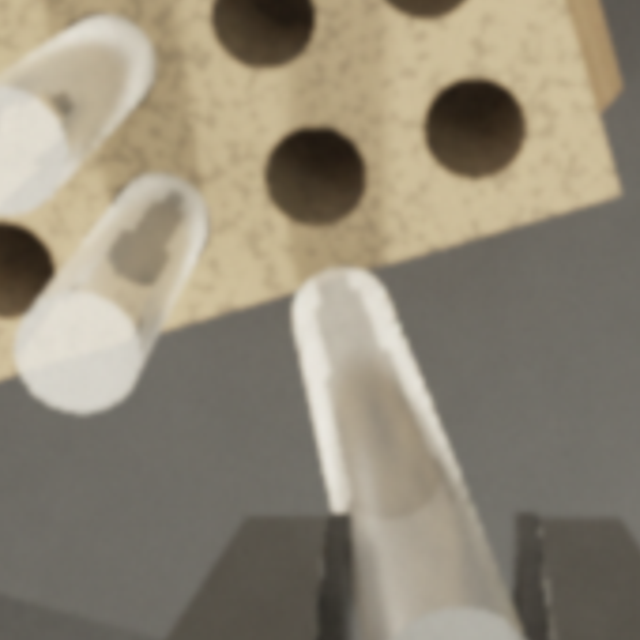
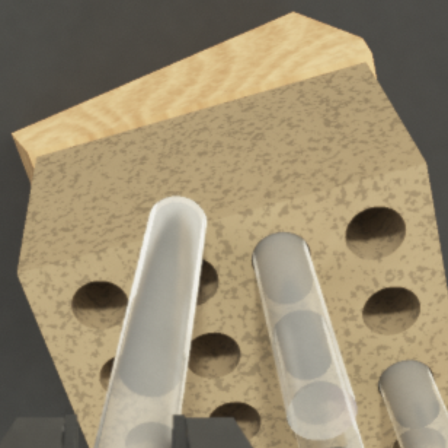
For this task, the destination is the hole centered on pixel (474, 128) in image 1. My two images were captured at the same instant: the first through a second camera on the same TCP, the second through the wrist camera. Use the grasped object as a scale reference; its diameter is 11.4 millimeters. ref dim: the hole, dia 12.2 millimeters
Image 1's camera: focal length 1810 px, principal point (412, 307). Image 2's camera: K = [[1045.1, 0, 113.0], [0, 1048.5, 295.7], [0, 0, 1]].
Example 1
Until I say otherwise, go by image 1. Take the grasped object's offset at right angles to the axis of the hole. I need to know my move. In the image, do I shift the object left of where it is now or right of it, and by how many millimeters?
Right of it, 15.5 mm
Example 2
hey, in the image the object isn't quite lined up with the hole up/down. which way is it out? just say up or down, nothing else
down
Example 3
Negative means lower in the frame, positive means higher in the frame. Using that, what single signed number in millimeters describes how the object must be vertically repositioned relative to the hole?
+21.4 mm
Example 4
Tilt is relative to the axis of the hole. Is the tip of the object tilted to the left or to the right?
The tip is tilted to the left.
